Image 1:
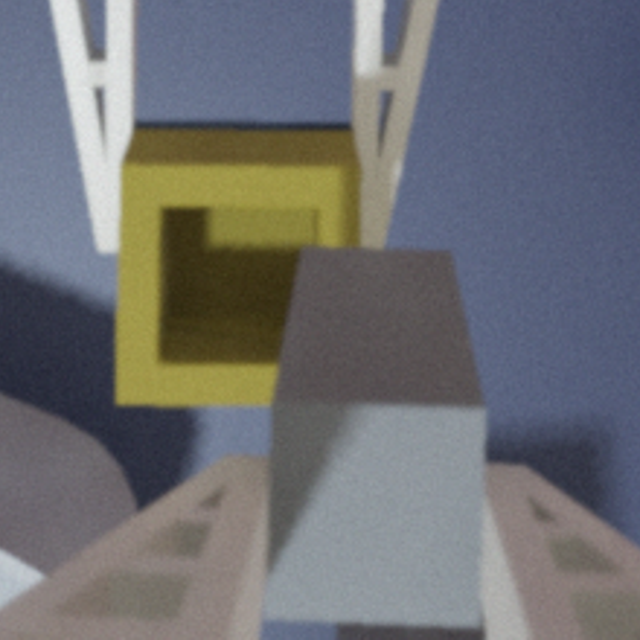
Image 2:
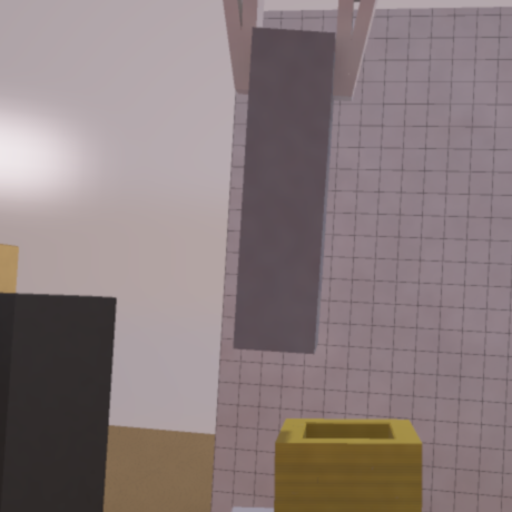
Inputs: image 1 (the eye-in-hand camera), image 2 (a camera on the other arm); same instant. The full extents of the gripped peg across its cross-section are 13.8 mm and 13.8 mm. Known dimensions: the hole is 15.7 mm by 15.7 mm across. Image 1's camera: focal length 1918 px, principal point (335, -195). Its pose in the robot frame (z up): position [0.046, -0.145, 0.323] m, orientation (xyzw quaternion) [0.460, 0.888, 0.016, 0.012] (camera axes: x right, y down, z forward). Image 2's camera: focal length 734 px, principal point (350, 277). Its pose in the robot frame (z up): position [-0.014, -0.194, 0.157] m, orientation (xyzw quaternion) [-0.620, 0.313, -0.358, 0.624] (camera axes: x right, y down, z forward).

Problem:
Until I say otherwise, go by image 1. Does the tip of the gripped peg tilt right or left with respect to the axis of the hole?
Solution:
Right
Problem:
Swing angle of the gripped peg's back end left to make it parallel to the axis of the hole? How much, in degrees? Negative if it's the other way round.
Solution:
-2.9
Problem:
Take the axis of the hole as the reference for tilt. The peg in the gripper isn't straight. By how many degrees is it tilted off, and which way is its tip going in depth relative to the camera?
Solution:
4.6°, tip away from the camera
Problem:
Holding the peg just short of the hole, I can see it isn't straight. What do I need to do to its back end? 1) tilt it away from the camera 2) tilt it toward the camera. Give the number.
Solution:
1
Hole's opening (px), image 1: (238, 286)
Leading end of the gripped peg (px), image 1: (374, 323)
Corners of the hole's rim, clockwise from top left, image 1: (160, 207), (319, 208), (316, 364), (158, 363)
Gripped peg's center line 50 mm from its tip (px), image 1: (375, 496)
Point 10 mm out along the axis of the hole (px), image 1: (237, 316)
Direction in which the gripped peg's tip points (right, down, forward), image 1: [0.02, 0.04, 1.00]
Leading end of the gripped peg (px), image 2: (277, 345)
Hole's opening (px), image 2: (348, 430)
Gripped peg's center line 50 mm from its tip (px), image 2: (295, 62)
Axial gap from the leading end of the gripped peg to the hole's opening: 15 mm
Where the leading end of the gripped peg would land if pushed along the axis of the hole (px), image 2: (276, 430)
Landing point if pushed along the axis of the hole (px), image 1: (366, 277)
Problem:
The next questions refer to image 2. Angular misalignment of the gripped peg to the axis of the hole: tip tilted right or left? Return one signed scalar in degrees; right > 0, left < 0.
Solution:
-3.1
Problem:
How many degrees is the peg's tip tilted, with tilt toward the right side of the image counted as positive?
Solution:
-3.1°
